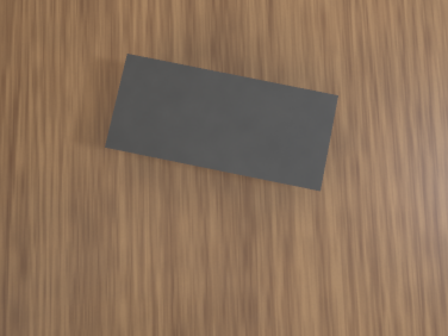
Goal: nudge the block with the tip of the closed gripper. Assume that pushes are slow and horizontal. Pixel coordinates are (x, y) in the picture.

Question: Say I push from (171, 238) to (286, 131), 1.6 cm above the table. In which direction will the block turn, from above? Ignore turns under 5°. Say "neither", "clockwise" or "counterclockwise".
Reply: counterclockwise
